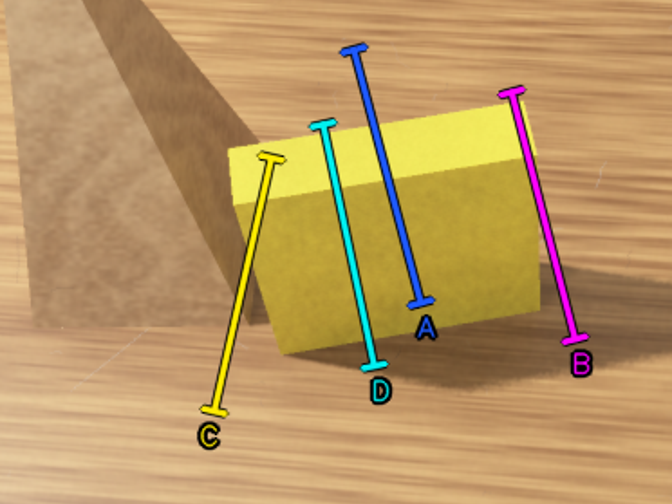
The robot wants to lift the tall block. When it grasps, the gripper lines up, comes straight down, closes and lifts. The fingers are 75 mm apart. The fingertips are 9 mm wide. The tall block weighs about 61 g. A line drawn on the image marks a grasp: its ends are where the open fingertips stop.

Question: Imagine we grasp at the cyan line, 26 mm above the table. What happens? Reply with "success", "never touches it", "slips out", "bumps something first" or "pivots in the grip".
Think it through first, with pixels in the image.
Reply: Open fingertips: (323, 124) and (374, 366)
Way in: clear.
The fingers overlap it by 36 mm from their tips.
Width at the pads: 18 mm
Once gripped, the pads press on it head-on.
Weight: about 61 g
Center of mass: (395, 235), 11 mm horizontally from the middle of where it's gripped
The pads can hold that.
Answer: success
